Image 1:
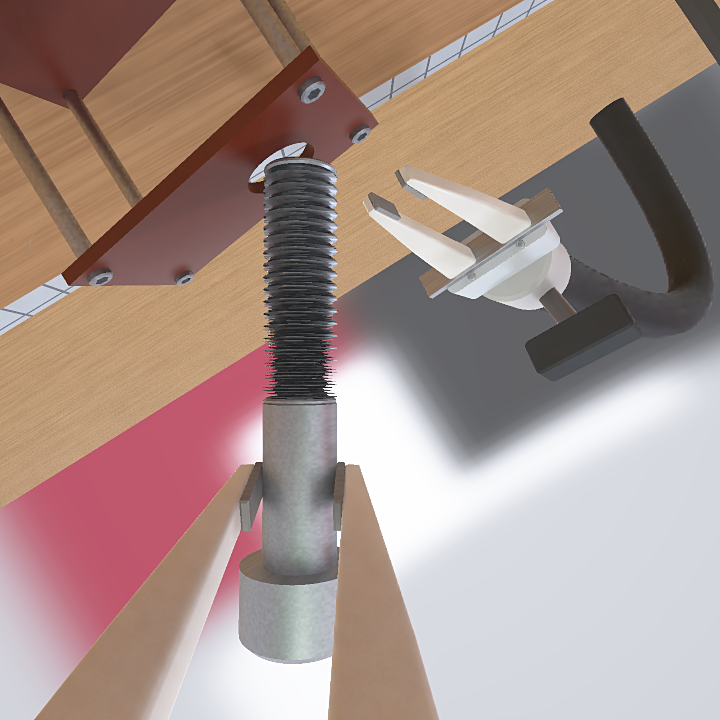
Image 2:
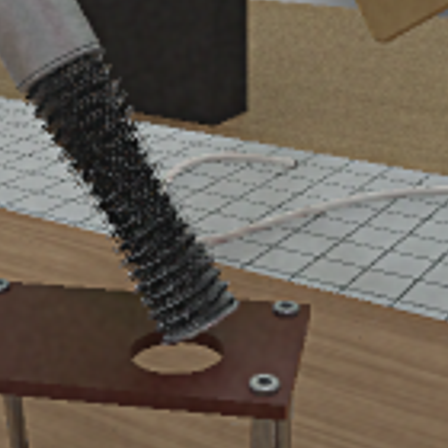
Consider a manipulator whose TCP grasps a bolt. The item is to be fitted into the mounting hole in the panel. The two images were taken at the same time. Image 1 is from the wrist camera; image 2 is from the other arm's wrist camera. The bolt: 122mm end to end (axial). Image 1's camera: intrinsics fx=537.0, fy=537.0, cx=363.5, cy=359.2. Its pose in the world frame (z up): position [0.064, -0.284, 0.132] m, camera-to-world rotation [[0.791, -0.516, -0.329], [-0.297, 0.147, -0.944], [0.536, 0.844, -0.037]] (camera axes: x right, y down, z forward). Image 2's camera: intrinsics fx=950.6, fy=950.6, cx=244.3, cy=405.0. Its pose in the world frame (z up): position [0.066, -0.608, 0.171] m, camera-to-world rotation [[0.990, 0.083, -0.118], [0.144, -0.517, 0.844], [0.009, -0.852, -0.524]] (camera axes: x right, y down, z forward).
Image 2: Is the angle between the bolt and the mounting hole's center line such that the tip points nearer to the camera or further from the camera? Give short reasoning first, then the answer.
If it were straight, the bolt would be seen about 63° from end-on
It's seen about 81° from end-on
Its tail end leans 81 - 63 = 18° further from the camera, so its tip points nearer to the camera
Answer: Nearer
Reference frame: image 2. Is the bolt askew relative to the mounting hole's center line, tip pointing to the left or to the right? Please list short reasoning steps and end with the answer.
Tip at (202, 325)
50 mm back along its center line: (87, 119)
If it were straight, that would be at (198, 96)
The difference has a component of 115.1 px to the left
At about 4.95 px/mm, that's 115.1 / 4.95 = 23.3 mm
Its tail end leans asin(23.3 / 50) = 28° that way, so its tip points to the right
Answer: Right
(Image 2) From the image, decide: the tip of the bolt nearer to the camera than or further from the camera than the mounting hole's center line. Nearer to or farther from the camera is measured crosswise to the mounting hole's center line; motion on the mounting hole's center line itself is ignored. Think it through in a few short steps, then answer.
Image 2: tip at (202, 325), mounting hole at (177, 350)
Image 1: tip at (300, 170), mounting hole at (281, 169)
Let g be the gap along the axis, d the offset away from image 2's camera, and s the offset to the right in image 2
s ≈ 5.8 mm
In image 2 it looks 5.4 mm out along the axis: 0.88 g + 0.47 d - 0.01 s = 5.4
In image 1 it looks 2.8 mm out along the axis: 0.92 g - 0.35 d - 0.18 s = 2.8
Solving: g = 5.0 mm, d = 2.2 mm
Answer: Further
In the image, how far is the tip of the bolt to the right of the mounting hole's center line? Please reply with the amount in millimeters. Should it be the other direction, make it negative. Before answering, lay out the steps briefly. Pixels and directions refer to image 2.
Tip at (202, 325), mounting hole at (177, 350)
Gap along the axis ≈ 5.0 mm
Pushed straight in, it lands at (202, 345)
Its miss has a component of 25.9 px to the right
Scale that way ≈ 4.46 px/mm
Offset = 25.9 / 4.46 = 5.8 mm
Answer: +5.8
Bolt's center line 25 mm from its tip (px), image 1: (300, 263)
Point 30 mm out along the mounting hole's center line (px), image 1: (339, 260)
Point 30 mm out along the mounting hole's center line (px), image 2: (173, 222)
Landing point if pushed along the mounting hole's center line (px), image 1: (290, 154)
